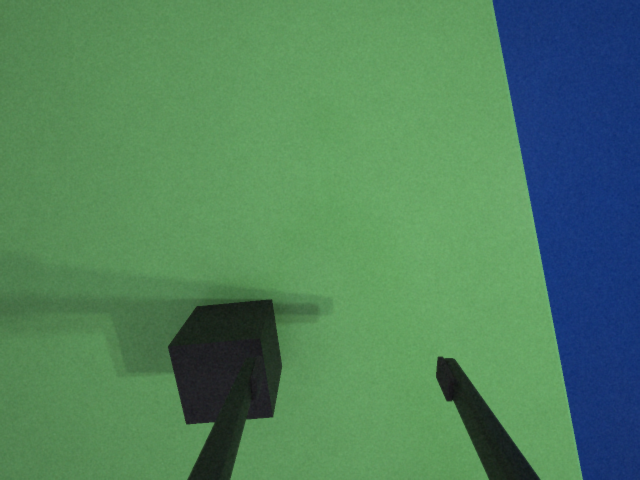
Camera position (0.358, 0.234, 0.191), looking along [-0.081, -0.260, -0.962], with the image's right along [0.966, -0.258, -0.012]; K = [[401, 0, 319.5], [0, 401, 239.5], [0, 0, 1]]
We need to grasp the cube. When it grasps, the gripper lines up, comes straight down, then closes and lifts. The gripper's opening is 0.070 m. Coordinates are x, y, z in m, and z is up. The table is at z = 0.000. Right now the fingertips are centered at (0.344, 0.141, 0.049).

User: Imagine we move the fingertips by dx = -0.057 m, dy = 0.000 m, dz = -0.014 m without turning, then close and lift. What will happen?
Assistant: It's held firmly, and lifts cleanly.

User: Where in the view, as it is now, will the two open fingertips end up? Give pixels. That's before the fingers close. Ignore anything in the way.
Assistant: (147, 374) and (302, 375)

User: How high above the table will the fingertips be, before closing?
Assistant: 0.034 m
